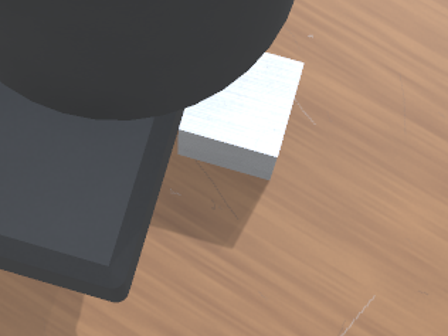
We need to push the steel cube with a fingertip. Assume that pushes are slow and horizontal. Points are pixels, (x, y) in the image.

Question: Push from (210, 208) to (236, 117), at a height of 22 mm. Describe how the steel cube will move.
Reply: It slides along with almost no turn.
